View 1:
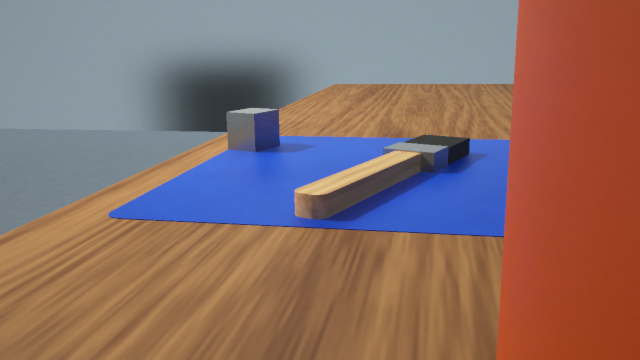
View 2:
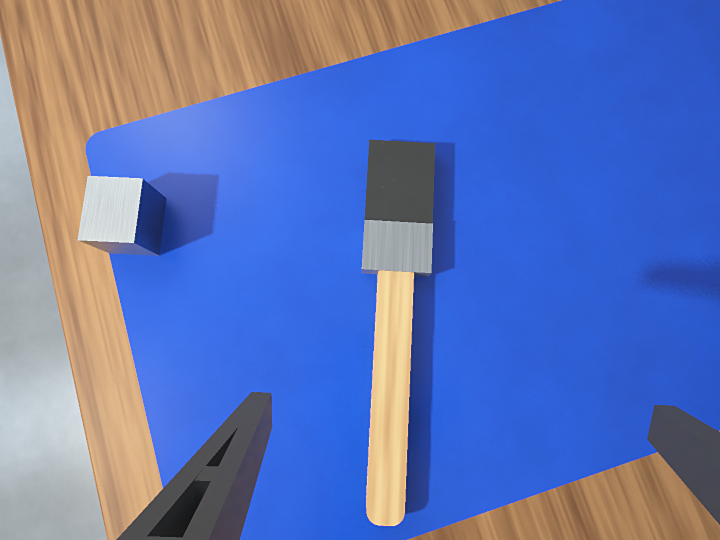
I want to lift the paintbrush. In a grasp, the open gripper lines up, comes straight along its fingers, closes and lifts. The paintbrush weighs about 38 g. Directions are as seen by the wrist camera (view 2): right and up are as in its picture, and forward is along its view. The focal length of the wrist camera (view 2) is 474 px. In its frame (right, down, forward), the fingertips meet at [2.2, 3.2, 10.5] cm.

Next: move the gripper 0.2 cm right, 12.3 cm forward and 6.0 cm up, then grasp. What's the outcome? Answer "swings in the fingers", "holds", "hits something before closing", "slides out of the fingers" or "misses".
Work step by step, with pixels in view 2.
Open fingertips: [323, 210] and [497, 216]
Their height above the table: 3.0 cm
Way in: clear.
Between the pads: nothing. They close 1.8 cm short of it.
Answer: misses

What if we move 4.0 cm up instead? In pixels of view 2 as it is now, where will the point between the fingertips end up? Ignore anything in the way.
[461, 237]

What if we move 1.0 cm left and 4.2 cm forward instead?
[398, 374]

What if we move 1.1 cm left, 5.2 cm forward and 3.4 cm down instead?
[393, 470]

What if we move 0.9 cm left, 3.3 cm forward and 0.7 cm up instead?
[406, 356]
